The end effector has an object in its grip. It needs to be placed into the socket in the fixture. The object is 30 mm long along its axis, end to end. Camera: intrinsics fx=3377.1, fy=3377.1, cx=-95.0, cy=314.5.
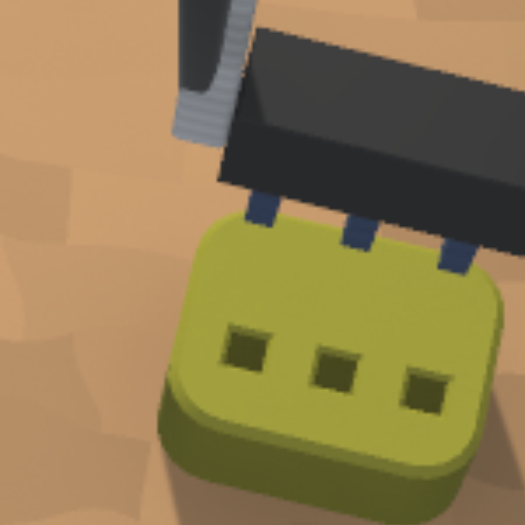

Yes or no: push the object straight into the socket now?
No. Shift the object 2.8 mm to the right. Then push it straight in.
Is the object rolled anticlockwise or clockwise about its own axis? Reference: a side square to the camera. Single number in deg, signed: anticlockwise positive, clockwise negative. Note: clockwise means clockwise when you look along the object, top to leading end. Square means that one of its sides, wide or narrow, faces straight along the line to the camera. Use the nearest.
7
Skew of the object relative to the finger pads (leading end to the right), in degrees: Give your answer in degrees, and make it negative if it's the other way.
-2
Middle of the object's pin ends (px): (357, 236)
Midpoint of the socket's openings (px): (336, 371)
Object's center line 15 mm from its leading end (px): (380, 174)
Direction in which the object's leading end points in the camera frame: [-0.06, 0.46, 0.89]
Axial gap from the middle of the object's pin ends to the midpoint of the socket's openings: 37.2 mm
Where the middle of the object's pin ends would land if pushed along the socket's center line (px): (315, 367)
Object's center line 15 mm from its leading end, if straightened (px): (376, 177)
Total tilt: 2°
